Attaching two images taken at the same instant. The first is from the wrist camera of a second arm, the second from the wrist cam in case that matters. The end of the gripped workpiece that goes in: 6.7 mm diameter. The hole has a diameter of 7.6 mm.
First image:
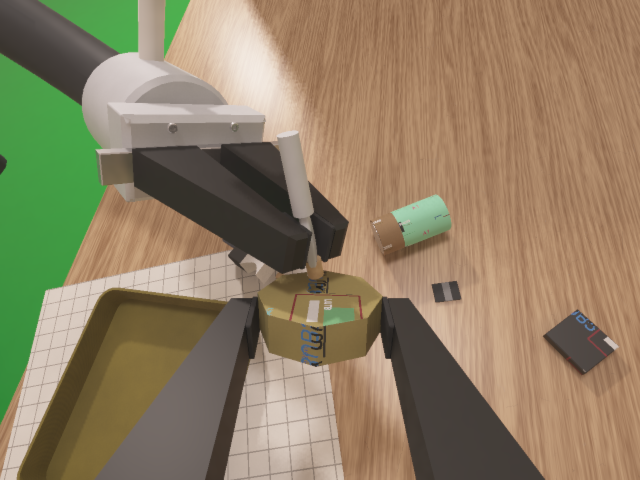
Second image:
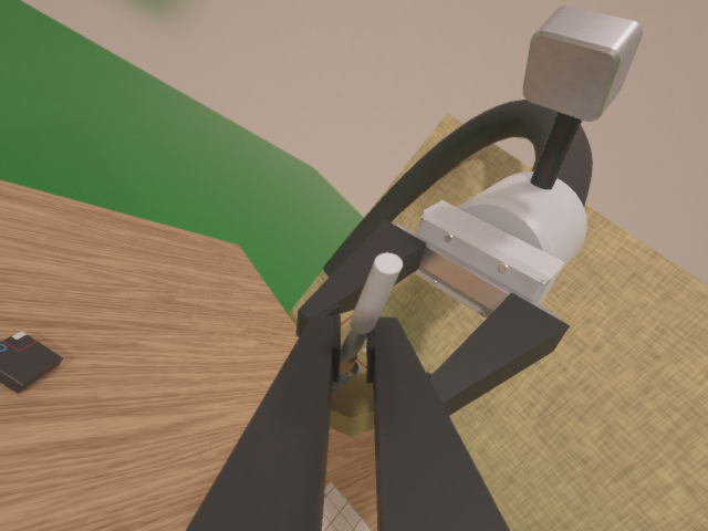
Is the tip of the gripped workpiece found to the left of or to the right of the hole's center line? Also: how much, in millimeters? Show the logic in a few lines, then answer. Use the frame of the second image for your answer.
Tip at (343, 365), hole at (349, 367)
Gap along the axis ≈ 5.0 mm
Pushed straight in, it lands at (343, 372)
Its miss has a component of 5.4 px left
Scale that way ≈ 2.53 px/mm
Offset = 5.4 / 2.53 = 2.1 mm
Answer: left, 2.1 mm

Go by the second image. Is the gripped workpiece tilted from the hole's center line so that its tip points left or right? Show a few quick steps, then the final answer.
Tip at (343, 365)
50 mm back along its center line: (380, 281)
If it were straight, that would be at (343, 277)
The difference has a component of 37.7 px right
At about 3.3 px/mm, that's 37.7 / 3.3 = 11.4 mm
Its rear end leans asin(11.4 / 50) = 13° that way, so its tip points left
Answer: left

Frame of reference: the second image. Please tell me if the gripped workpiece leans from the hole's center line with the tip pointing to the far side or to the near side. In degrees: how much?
far side, 1°

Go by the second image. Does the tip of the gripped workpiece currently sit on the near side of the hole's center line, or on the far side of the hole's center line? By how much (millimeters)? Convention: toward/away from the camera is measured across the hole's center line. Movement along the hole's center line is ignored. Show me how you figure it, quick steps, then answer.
The second image: tip at (343, 365), hole at (349, 367)
The first image: tip at (315, 275), hole at (315, 289)
Let g be the gap along the axis, d the offset away from the second image's camera, and s the offset to the right in the second image
s ≈ -2.1 mm
In the second image it looks 0.6 mm out along the axis: 0.51 g + 0.86 d + 0.01 s = 0.6
In the first image it looks 5.9 mm out along the axis: 0.9 g - 0.32 d - 0.29 s = 5.9
Solving: g = 5.1 mm, d = -2.3 mm
Answer: near side, 2.3 mm
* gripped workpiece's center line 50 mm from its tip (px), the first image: (292, 157)
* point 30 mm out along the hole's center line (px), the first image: (316, 218)
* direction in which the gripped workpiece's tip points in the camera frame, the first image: [0.16, 0.88, 0.44]
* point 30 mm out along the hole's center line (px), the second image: (349, 321)
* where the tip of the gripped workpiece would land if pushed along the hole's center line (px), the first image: (315, 286)

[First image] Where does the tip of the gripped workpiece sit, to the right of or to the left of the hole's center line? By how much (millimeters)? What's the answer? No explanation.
0.0 mm
